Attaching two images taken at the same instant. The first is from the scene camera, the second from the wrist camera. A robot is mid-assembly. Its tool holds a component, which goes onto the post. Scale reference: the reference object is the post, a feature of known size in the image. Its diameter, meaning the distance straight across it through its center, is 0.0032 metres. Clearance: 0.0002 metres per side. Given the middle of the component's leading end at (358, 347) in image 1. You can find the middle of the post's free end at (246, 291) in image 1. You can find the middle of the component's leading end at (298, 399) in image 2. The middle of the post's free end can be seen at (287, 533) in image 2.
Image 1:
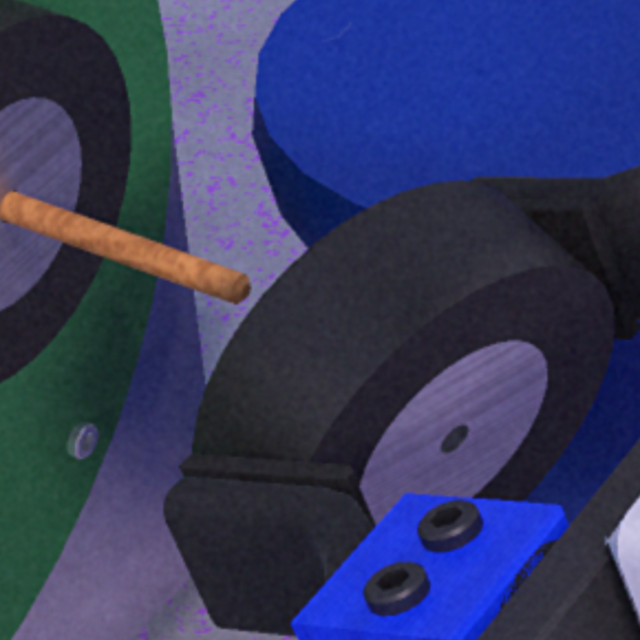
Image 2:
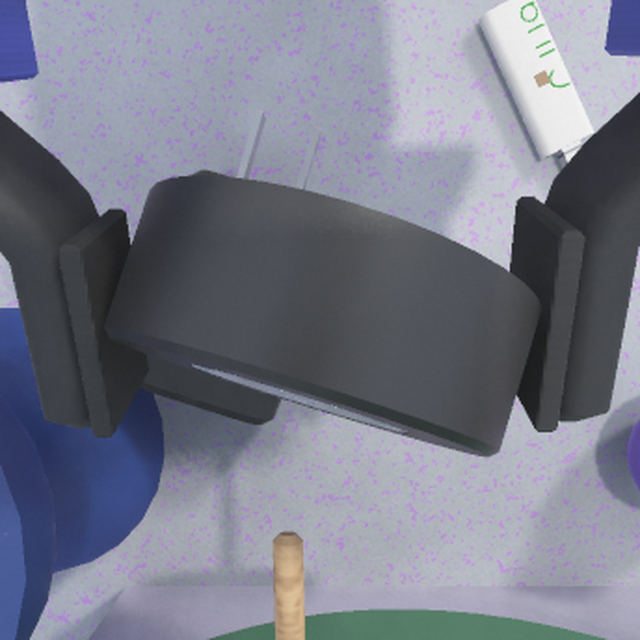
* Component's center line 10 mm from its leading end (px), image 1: (423, 409)
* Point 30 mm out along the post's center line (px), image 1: (505, 384)
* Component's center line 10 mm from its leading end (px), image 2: (327, 307)
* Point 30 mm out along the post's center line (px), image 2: (280, 242)
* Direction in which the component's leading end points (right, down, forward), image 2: [-0.30, 0.95, -0.05]
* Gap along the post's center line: 14.1 mm
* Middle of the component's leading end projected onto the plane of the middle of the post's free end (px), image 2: (301, 531)
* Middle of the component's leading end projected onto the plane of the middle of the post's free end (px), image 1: (238, 303)

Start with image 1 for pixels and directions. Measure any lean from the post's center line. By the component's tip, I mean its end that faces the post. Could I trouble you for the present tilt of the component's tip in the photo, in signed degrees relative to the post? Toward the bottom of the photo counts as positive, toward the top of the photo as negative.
-20°

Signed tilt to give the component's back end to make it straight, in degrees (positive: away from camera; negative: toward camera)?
+5°

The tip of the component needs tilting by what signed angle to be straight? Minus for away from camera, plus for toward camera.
+5°

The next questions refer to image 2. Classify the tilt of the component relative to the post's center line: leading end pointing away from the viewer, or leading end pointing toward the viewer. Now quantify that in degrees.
10 degrees toward

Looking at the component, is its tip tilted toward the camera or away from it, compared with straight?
toward

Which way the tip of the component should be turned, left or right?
It should be turned to the right.

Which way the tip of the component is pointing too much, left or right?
It points too much to the left.
